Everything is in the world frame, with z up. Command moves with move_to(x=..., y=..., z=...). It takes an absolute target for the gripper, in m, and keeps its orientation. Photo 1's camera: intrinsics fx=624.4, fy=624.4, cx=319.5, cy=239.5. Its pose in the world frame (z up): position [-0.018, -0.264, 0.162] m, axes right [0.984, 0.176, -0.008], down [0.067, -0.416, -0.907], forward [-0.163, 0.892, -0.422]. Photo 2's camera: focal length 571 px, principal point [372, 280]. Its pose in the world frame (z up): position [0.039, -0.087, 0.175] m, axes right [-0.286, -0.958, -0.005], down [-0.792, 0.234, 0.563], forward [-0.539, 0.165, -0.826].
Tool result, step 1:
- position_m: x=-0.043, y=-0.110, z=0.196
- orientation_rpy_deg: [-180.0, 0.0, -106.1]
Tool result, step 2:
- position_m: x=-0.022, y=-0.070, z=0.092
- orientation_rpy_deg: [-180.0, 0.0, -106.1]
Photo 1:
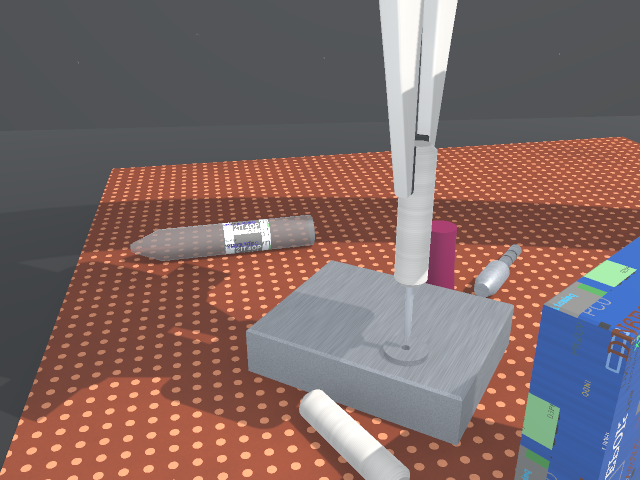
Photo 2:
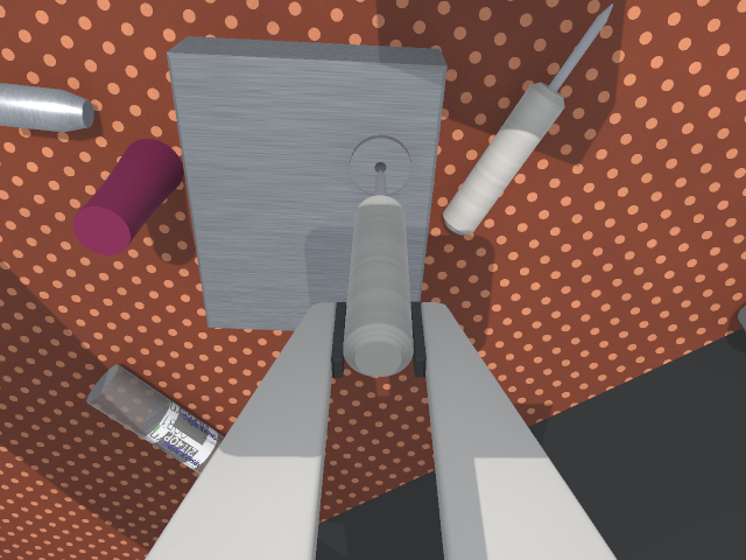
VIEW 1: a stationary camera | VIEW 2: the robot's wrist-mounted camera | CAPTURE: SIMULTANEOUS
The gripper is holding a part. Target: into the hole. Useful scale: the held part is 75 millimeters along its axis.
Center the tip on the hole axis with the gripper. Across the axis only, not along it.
move_to(x=-0.022, y=-0.070, z=0.092)
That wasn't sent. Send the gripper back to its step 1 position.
move_to(x=-0.043, y=-0.110, z=0.196)
